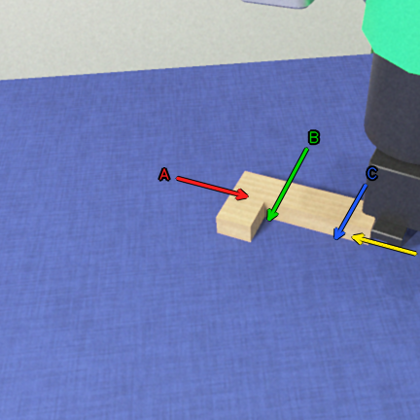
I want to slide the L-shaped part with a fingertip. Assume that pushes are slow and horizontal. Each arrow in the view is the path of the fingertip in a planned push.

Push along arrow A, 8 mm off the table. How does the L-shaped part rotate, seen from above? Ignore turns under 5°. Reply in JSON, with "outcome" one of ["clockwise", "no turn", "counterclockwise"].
{"outcome": "no turn"}
